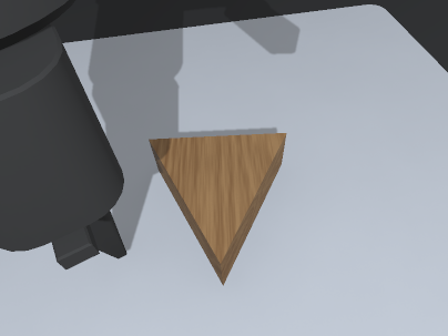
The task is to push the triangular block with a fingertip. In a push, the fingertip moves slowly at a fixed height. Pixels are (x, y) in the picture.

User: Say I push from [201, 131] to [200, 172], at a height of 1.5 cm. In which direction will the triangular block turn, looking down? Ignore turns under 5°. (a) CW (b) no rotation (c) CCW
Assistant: c
